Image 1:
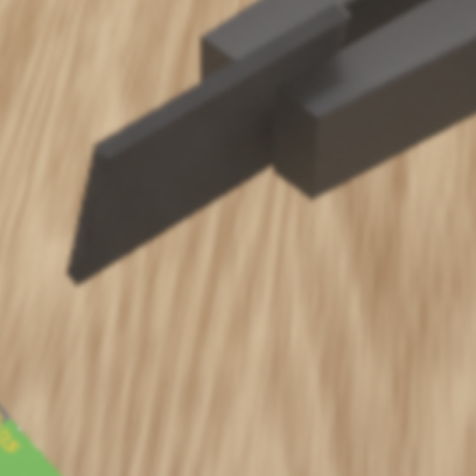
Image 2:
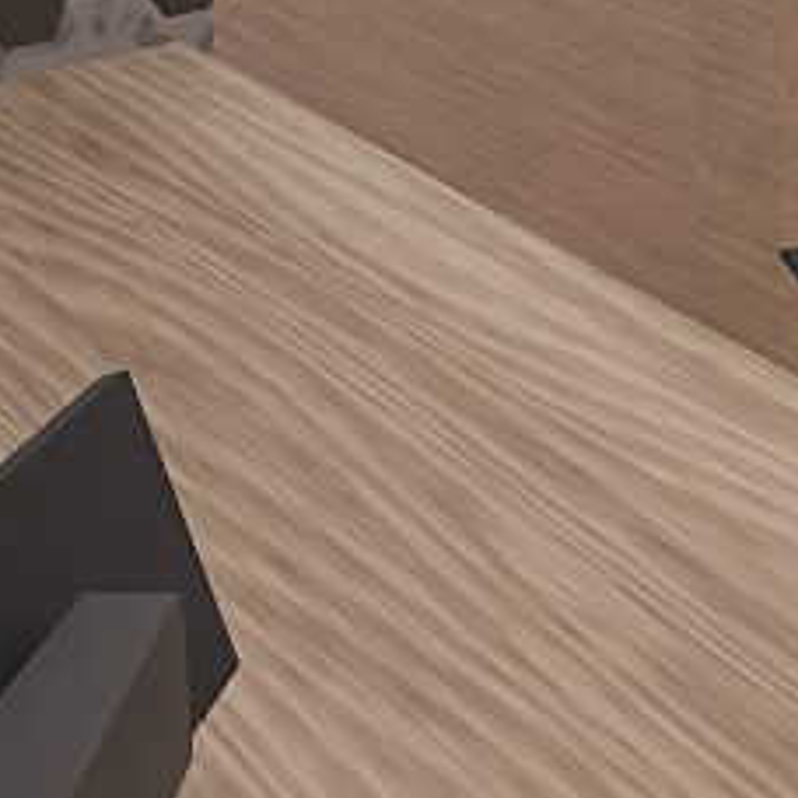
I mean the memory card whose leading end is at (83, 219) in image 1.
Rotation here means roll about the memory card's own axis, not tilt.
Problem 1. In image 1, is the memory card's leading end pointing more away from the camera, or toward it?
Toward
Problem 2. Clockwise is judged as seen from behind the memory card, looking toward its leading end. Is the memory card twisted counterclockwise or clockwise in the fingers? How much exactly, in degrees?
Counterclockwise, 17 degrees
